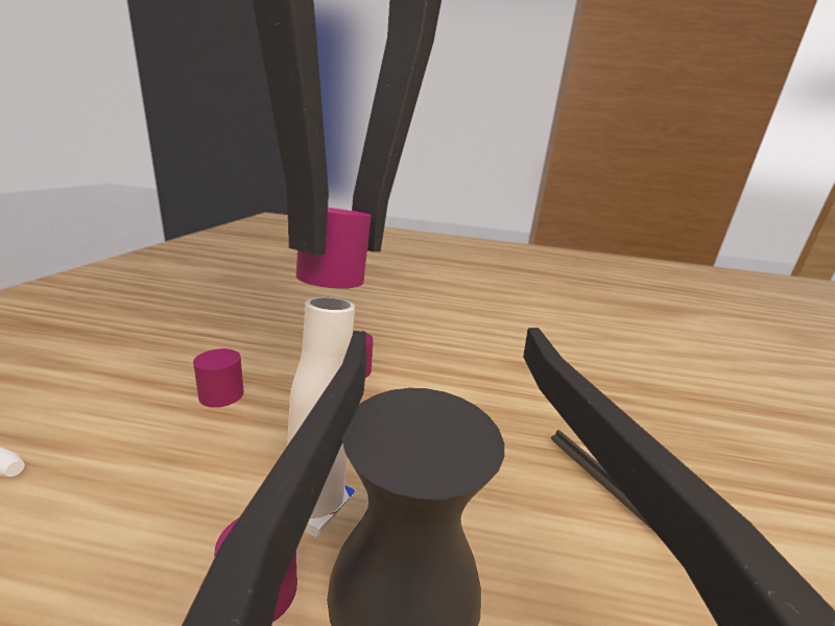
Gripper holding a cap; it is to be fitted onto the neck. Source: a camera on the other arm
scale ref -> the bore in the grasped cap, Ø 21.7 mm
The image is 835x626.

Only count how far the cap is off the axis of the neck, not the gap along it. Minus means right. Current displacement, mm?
1 mm
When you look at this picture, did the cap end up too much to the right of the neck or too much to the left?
left
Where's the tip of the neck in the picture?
(330, 303)
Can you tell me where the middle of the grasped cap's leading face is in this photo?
(330, 279)
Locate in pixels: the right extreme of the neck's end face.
(355, 305)
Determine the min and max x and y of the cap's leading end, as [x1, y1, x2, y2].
[296, 271, 363, 288]
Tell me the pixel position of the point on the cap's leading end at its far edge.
(331, 272)
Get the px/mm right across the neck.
2.5
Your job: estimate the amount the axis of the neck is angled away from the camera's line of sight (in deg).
73
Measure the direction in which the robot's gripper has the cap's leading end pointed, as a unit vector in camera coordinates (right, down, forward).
[-0.14, 0.95, 0.29]
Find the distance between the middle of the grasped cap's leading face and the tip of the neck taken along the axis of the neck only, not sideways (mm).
10
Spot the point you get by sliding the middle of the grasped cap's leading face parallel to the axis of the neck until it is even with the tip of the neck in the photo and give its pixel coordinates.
(328, 304)
